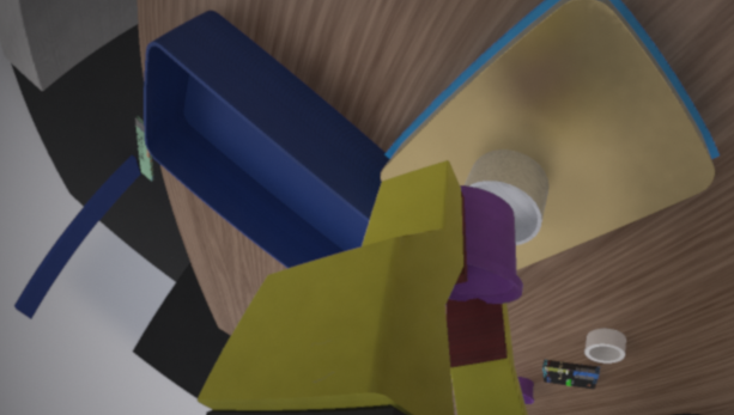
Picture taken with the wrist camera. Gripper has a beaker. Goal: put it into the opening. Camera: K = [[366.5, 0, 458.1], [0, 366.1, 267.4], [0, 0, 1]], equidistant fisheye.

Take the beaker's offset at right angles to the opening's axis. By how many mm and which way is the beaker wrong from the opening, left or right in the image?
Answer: 9 mm left
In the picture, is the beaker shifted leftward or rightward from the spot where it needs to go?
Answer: It's shifted leftward.
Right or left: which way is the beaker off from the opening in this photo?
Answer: It's off to the left.
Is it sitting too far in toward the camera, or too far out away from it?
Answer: Too far in toward the camera
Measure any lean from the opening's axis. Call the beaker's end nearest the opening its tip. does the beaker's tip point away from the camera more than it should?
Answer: no
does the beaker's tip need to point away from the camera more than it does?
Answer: yes
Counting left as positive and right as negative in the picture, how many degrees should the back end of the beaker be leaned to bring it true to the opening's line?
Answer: 9°
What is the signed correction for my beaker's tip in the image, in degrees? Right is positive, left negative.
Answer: 9°
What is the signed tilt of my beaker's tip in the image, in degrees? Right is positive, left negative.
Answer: -9°
